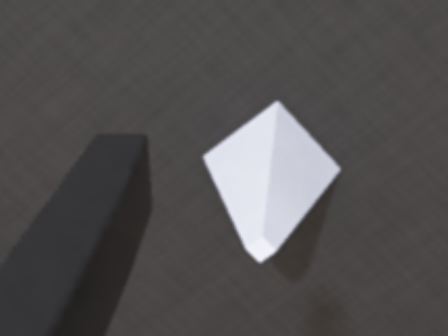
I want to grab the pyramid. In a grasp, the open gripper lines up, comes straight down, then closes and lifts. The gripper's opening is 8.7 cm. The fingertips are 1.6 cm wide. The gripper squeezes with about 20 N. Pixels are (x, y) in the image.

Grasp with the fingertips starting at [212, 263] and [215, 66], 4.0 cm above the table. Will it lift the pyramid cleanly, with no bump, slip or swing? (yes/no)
no
